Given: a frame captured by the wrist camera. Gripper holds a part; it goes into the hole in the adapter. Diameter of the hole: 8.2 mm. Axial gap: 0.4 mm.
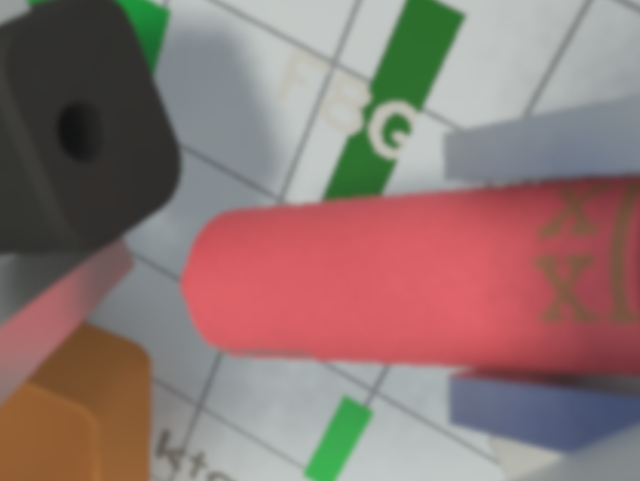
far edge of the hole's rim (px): (105, 131)
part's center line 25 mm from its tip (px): (327, 280)
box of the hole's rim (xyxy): [57, 100, 105, 162]
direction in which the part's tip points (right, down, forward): [-0.69, 0.06, 0.72]
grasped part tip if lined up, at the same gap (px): (84, 131)
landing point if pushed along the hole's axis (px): (198, 283)
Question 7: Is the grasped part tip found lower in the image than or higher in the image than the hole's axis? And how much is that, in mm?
22.0 mm lower
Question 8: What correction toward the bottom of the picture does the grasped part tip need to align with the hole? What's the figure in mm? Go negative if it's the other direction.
-22.0
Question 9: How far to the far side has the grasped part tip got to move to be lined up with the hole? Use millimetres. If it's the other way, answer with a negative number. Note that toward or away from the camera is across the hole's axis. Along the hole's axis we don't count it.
-19.4
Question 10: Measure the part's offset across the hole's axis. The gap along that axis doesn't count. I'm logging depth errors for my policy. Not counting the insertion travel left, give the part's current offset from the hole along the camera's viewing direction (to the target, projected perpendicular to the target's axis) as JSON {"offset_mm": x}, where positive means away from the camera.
{"offset_mm": 19.4}
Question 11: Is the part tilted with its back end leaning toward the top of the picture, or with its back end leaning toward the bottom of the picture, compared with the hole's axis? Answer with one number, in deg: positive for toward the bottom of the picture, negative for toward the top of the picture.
-1
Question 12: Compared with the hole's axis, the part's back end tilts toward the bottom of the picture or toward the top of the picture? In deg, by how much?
1° up
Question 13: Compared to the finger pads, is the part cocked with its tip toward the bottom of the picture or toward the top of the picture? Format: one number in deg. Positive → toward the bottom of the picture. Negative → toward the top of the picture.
+3
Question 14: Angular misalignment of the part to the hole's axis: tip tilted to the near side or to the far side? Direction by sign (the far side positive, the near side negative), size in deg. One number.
+5
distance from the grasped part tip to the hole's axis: 29.3 mm
